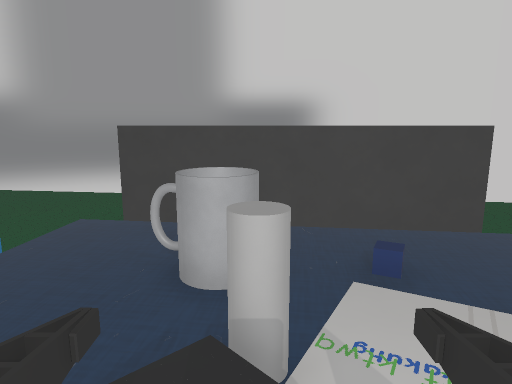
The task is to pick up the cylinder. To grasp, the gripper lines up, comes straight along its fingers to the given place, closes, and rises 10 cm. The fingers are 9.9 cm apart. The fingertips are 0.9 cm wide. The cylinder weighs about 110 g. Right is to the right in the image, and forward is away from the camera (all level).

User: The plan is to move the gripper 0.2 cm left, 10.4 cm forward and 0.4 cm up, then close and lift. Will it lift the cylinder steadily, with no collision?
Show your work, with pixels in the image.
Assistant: Open fingertips: (169, 222) and (335, 222)
Their height above the table: 10.0 cm
Way in: clear.
The fingers overlap it by 1.6 cm from their tips.
Width at the pads: 3.7 cm
Once gripped, the pads press on it about 15° from head-on.
Weight: about 110 g
Center of mass: (258, 291)
The pads can hold that.
Answer: Yes

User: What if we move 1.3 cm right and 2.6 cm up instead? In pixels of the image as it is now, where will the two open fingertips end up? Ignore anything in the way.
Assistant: (136, 242) and (463, 242)

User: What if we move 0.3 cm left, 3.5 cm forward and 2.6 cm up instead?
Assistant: (124, 214) and (373, 214)

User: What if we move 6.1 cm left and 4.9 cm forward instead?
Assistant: (10, 262) and (230, 262)

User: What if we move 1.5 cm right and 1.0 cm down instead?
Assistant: (150, 349) and (458, 350)

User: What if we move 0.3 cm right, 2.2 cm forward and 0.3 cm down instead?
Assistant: (134, 296) and (397, 297)

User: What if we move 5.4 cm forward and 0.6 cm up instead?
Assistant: (148, 246) and (363, 246)
